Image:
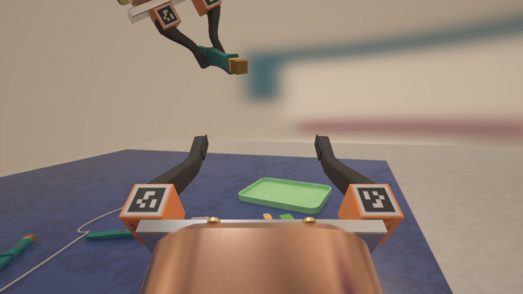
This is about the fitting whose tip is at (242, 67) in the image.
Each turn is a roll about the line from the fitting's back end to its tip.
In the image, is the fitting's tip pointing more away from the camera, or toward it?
Toward
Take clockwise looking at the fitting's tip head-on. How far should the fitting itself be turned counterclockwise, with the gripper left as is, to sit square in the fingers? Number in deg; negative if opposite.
20.9
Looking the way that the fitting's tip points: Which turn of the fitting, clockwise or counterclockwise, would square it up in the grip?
Clockwise
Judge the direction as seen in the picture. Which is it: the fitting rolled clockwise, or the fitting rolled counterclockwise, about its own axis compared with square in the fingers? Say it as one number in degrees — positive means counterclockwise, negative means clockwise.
-20.9
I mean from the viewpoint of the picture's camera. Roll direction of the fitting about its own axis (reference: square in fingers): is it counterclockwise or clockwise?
Clockwise
